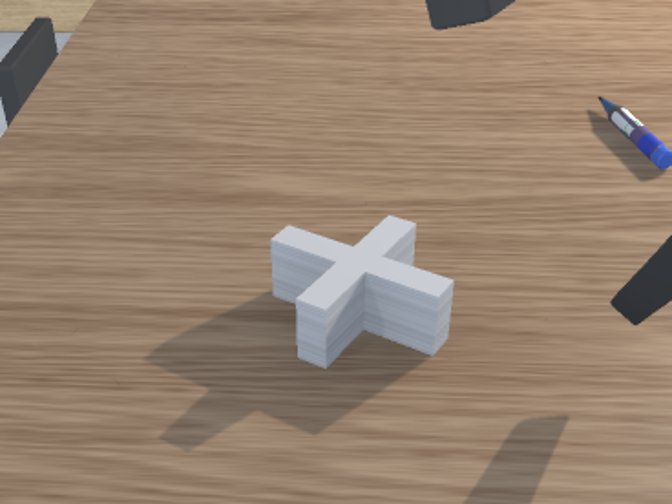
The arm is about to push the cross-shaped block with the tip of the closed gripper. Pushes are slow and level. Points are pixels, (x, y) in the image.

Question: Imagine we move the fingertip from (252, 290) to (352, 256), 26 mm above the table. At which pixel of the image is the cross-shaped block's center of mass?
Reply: (358, 288)

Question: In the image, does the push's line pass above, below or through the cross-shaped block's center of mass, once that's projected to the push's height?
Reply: Above it

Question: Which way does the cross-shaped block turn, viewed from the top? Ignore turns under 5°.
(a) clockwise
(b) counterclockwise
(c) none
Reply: a
